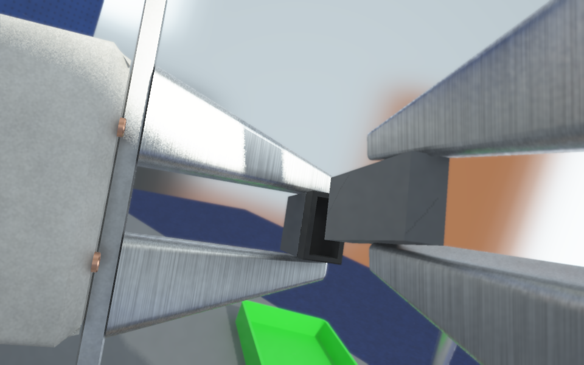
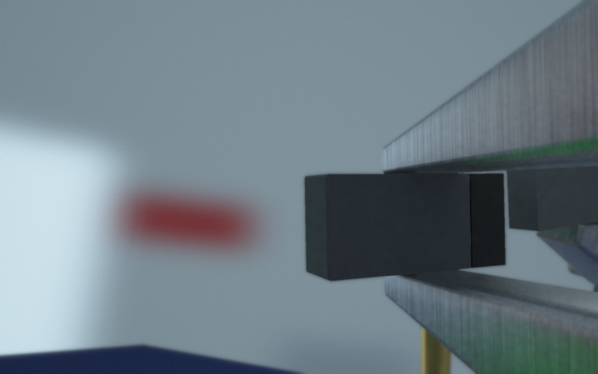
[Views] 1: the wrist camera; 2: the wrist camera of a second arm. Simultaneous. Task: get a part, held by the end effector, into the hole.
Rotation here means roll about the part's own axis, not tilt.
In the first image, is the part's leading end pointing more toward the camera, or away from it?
Away
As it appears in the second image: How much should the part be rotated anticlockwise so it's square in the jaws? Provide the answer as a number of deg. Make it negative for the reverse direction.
-10.2
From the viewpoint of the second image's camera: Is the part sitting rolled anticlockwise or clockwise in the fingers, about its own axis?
Anticlockwise
